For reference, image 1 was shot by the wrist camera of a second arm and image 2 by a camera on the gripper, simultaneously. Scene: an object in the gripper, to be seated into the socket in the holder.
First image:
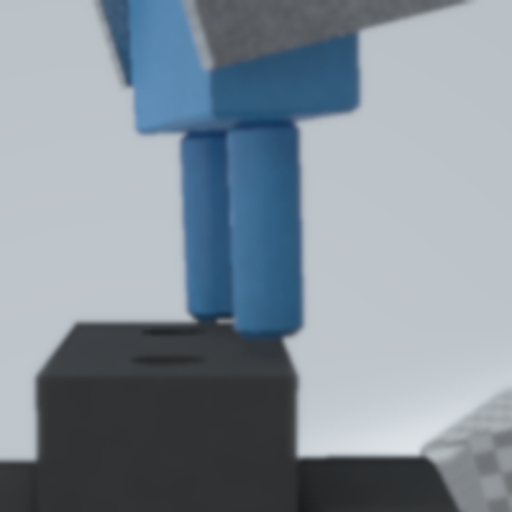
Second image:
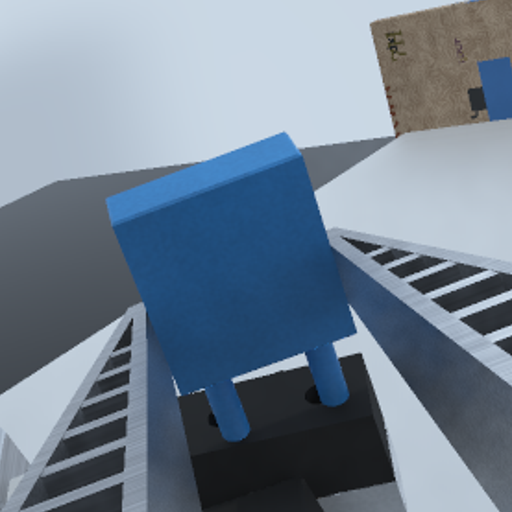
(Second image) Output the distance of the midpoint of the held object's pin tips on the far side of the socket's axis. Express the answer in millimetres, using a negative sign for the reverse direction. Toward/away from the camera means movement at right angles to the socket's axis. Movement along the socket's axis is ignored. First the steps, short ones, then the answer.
The second image: tip at x=286, y=417, socket at x=269, y=405
The first image: tip at x=241, y=327, socket at x=171, y=344
Let g be the gap along the axis, d the offset away from the second image's camera, and s the offset to the right in the second image
s ≈ 1.7 mm
In the second image it looks -2.6 mm out along the axis: 0.77 g + 0.64 d = -2.6
In the first image it looks 4.8 mm across the axis (right is positive): -0.98 d - 0.18 s = 4.8
Solving: g = 1.0 mm, d = -5.2 mm
Answer: -5.2
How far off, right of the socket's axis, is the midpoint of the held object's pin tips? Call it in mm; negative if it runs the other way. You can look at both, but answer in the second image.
1.7
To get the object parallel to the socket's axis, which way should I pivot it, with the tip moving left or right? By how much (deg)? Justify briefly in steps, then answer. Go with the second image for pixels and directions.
Tip at x=286, y=417
30 mm back along its center line: x=230, y=260
If it were straight, that would be at x=226, y=266
The difference has a component of 5.3 px right
At about 6.95 px/mm, that's 5.3 / 6.95 = 0.8 mm
Its rear end leans asin(0.8 / 30) = 2° that way, so its tip points left
Answer: right, 2°
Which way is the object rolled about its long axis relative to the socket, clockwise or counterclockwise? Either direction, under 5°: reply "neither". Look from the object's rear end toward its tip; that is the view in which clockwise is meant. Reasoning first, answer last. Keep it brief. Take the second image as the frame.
Across its tip, its midline runs from x=224, y=439 to x=349, y=394
Matched to the socket, that would run from x=223, y=430 to x=351, y=403
So it's rolled about 12° counterclockwise
Answer: counterclockwise
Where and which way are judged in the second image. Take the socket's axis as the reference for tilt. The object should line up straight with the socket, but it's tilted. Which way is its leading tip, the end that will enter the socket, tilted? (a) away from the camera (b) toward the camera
b
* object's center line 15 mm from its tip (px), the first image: x=234, y=99
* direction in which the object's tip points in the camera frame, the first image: [0.05, 0.97, 0.24]
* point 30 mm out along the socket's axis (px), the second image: x=210, y=257
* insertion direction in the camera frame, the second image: [0.37, 0.81, 0.46]
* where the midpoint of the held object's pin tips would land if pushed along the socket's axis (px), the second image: x=288, y=421
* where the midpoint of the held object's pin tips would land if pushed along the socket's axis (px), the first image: x=241, y=340
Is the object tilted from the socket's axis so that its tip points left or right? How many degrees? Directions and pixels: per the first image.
right, 2°
